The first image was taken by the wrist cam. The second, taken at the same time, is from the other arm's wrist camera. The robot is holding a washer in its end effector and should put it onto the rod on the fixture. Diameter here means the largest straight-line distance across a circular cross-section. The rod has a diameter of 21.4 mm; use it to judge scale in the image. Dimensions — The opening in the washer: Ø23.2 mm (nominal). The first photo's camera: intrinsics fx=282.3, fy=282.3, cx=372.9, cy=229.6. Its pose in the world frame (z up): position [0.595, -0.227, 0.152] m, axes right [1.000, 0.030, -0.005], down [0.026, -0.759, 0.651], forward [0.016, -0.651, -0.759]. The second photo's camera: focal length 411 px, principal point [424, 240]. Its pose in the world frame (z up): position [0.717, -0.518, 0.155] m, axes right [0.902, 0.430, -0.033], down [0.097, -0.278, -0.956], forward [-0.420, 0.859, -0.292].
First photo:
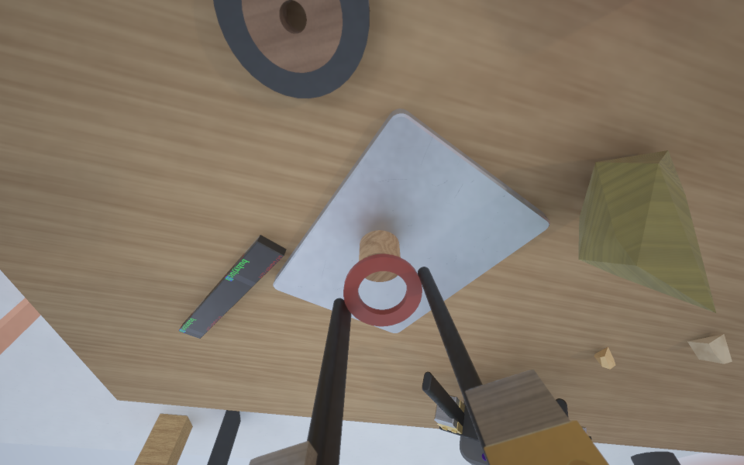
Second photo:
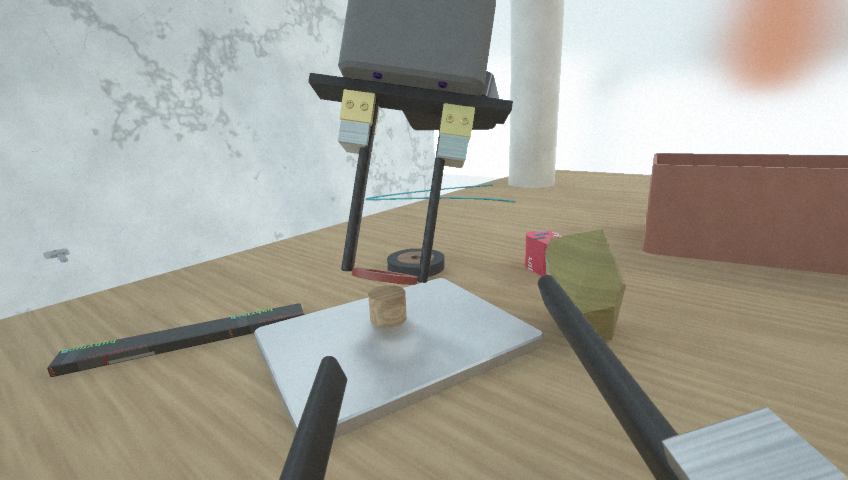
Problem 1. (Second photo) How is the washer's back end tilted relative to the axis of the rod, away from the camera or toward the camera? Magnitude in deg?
Away, 18°
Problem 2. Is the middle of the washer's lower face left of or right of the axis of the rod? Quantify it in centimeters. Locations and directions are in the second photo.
Left, 0.09 cm
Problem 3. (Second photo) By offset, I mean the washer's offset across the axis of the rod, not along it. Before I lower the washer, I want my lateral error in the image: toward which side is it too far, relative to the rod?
The left.
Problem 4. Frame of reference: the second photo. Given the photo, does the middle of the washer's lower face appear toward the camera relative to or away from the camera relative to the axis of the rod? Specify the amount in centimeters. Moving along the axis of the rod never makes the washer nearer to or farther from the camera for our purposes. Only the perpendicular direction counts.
Toward, 0.38 cm
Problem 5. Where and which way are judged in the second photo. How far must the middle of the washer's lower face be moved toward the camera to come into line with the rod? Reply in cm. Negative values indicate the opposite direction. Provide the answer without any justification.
-0.38
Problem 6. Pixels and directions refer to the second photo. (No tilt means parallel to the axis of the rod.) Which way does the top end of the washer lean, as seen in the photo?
Right
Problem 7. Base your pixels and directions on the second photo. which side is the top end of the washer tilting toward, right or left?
right
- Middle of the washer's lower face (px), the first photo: [382, 288]
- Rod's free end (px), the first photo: [379, 268]
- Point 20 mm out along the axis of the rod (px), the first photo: [380, 302]
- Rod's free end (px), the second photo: [386, 292]
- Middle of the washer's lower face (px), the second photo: [384, 279]
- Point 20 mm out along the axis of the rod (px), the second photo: [384, 260]
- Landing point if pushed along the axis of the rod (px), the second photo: [385, 295]
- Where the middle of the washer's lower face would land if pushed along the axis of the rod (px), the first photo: [382, 273]
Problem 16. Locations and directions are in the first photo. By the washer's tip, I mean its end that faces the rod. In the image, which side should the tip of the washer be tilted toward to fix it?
Right
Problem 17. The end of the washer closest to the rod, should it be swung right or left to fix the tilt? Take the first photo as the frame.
It should be swung right.
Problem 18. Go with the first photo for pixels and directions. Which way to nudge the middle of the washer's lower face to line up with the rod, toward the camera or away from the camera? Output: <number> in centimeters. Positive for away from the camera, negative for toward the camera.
-0.38
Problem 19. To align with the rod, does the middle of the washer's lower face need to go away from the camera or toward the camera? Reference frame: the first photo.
Toward
